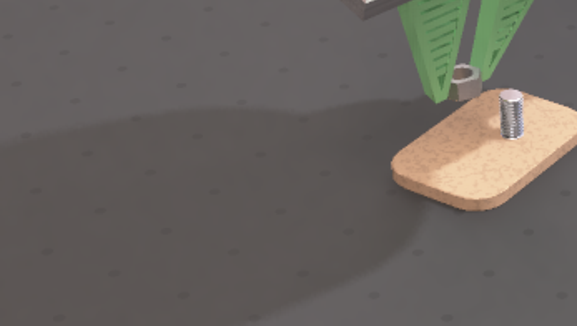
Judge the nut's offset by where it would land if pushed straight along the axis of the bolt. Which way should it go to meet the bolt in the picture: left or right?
Right
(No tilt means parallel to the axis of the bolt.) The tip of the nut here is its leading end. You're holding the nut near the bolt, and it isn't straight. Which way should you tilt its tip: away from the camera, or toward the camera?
away
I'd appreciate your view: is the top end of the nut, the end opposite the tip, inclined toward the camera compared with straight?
No
